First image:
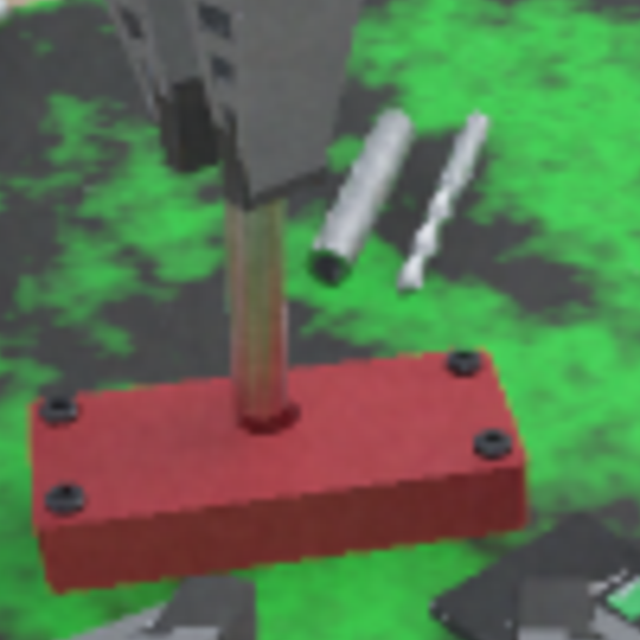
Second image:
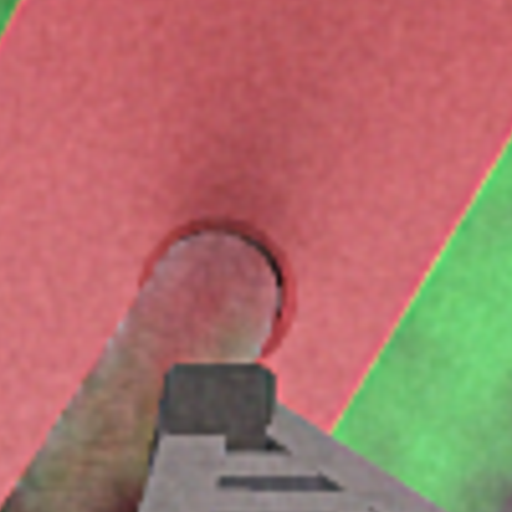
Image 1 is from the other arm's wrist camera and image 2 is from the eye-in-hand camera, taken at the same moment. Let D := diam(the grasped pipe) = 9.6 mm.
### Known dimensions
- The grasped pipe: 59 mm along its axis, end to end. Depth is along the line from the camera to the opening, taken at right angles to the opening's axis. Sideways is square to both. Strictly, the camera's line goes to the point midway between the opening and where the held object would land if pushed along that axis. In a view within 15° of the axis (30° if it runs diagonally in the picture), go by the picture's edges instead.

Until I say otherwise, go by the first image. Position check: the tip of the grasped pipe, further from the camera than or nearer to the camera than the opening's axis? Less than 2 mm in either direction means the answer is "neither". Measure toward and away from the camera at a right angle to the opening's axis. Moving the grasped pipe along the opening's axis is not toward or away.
neither

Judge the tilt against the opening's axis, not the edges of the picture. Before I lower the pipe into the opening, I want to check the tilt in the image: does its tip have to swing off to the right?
Yes

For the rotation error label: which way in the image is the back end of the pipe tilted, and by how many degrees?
Right, 3°

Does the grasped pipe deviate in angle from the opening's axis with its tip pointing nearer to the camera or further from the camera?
Further

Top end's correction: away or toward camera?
away
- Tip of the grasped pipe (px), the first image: (260, 401)
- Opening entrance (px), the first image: (266, 414)
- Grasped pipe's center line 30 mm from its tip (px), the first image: (255, 255)
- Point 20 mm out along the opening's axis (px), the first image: (256, 319)
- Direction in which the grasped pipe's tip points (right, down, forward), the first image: [-0.06, 0.73, 0.68]
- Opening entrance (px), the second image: (217, 295)
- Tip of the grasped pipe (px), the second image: (214, 296)
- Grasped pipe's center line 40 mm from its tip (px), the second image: (109, 486)
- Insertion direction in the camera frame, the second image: [0.08, -0.28, 0.96]
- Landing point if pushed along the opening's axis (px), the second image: (218, 284)
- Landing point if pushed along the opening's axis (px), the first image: (262, 416)
